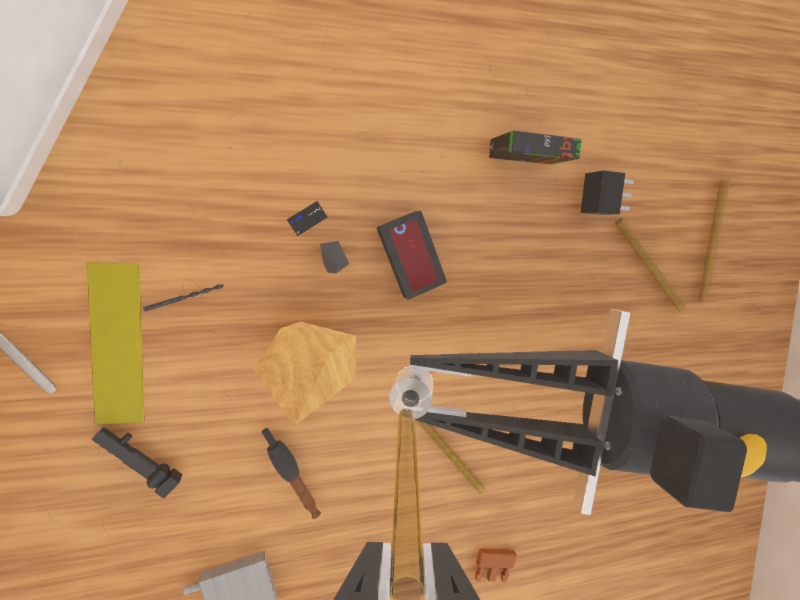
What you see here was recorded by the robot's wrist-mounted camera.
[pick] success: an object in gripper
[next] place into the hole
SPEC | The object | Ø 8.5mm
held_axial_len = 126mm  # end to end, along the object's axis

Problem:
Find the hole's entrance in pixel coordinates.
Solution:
(410, 398)

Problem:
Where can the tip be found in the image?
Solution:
(406, 416)

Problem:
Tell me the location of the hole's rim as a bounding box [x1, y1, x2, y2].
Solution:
[401, 389, 419, 407]

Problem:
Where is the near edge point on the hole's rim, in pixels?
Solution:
(412, 390)

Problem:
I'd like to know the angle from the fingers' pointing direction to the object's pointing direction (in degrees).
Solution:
6

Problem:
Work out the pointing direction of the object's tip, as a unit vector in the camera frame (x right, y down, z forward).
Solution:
[0.01, -0.08, 1.00]

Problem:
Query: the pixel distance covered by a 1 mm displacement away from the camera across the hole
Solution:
1.8

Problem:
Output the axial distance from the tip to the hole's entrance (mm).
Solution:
18.5

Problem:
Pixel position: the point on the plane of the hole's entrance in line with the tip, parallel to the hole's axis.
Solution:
(409, 405)

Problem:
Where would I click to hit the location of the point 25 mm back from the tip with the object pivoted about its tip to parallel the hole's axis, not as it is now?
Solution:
(401, 434)

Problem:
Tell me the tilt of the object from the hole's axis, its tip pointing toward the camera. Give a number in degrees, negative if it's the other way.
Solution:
-1

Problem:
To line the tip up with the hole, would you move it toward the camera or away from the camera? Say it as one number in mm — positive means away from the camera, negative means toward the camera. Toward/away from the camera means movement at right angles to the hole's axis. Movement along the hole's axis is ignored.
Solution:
-3.7

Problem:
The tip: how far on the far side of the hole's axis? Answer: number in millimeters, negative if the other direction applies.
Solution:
+3.7
